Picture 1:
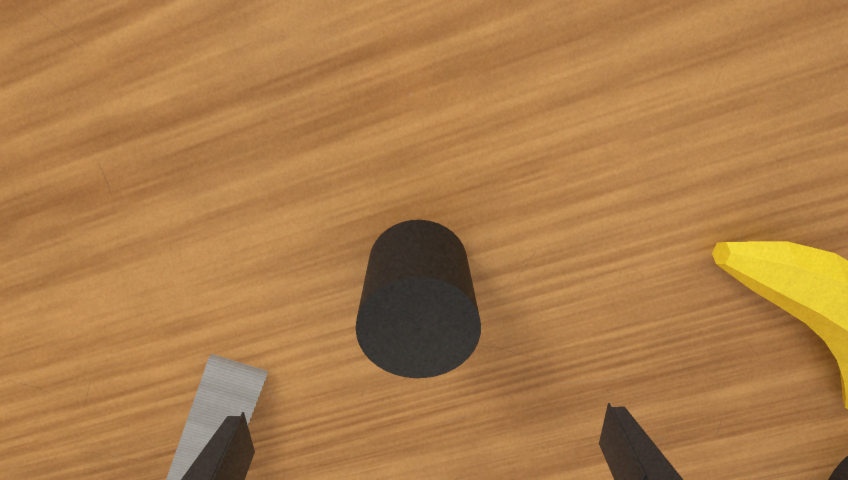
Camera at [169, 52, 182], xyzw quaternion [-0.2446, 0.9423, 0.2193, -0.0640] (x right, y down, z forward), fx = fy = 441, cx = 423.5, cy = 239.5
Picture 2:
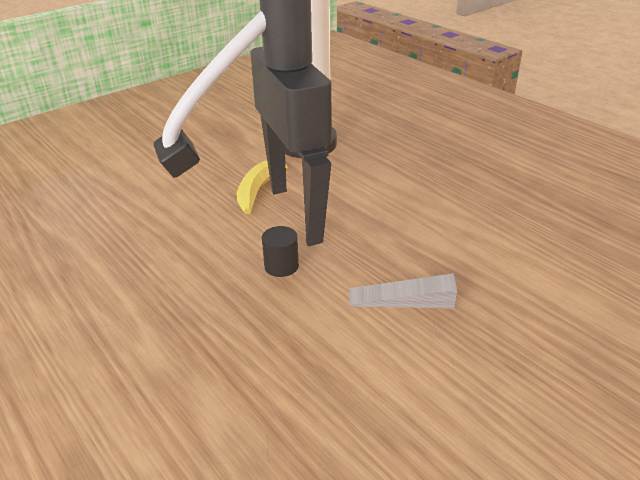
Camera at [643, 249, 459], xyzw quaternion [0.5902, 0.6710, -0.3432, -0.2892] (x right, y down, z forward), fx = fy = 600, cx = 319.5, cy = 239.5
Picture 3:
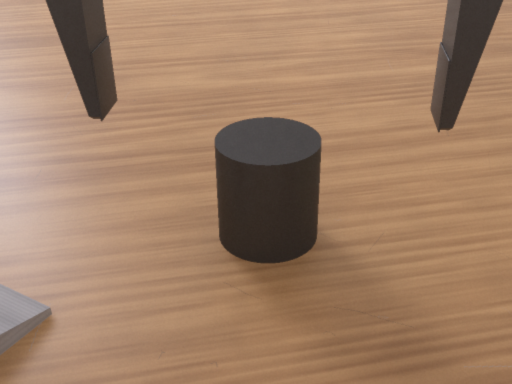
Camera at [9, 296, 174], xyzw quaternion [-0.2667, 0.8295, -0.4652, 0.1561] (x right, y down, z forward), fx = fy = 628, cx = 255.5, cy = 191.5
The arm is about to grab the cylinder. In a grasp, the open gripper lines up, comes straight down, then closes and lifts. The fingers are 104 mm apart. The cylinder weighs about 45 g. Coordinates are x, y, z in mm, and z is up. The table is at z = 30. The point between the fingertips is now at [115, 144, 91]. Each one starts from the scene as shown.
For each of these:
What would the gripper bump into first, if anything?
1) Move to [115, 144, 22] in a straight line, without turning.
The table
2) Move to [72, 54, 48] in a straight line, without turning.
The cylinder
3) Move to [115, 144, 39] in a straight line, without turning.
Nothing
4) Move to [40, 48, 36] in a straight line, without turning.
The cylinder
